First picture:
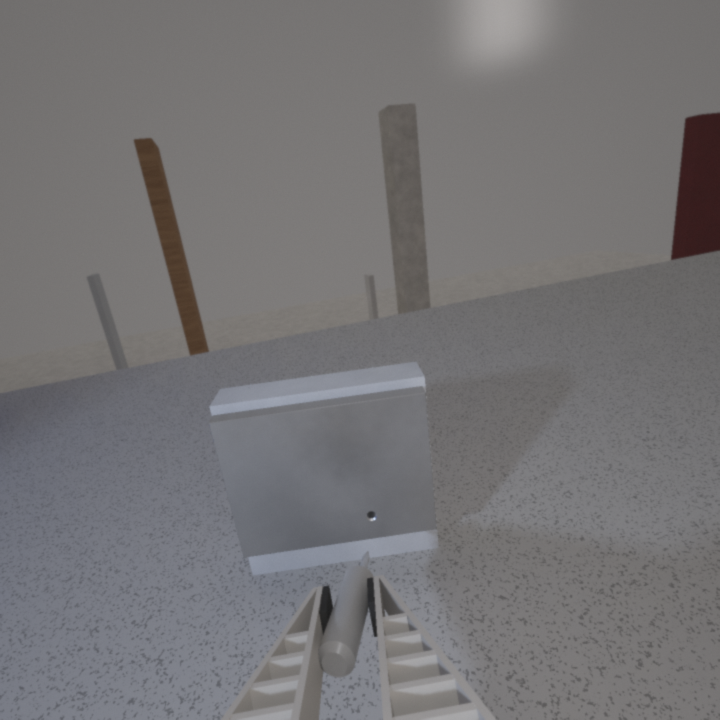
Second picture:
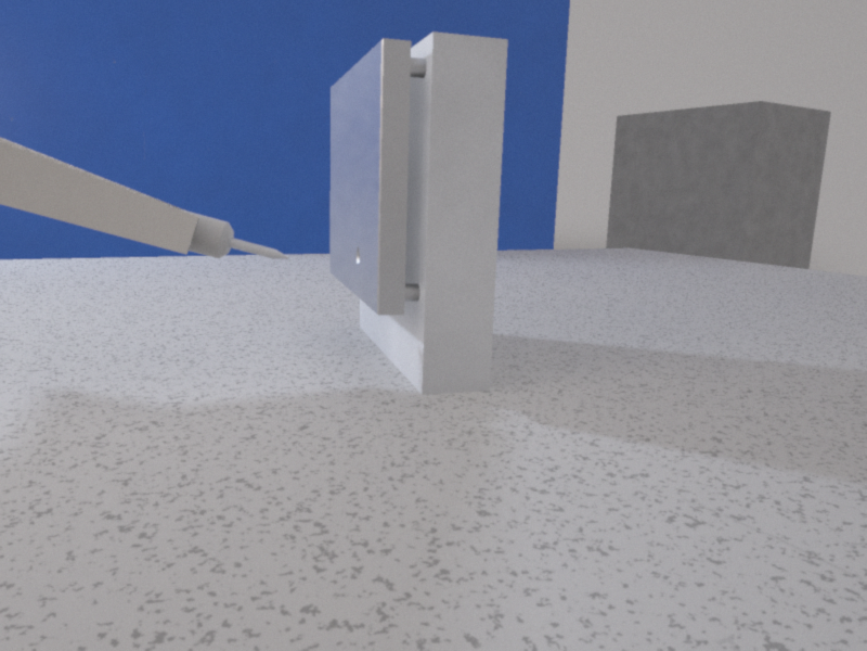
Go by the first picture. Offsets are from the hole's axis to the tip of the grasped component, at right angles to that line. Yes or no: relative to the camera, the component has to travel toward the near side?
Yes
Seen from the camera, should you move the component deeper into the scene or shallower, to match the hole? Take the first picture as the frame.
Shallower
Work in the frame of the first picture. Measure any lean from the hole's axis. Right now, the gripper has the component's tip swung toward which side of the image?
Right
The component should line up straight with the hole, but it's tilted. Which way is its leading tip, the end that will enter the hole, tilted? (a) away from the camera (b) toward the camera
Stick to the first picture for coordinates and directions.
a
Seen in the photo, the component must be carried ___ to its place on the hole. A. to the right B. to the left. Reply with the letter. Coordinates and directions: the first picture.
A
